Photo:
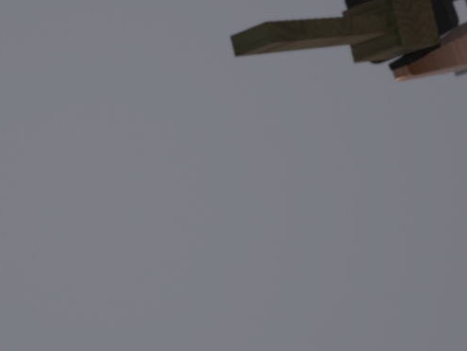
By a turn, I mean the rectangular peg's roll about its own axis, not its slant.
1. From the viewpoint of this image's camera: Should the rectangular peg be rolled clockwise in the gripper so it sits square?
no

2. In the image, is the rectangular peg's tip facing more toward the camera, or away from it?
toward

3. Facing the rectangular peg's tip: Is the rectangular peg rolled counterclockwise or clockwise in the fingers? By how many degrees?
clockwise, 3 deg
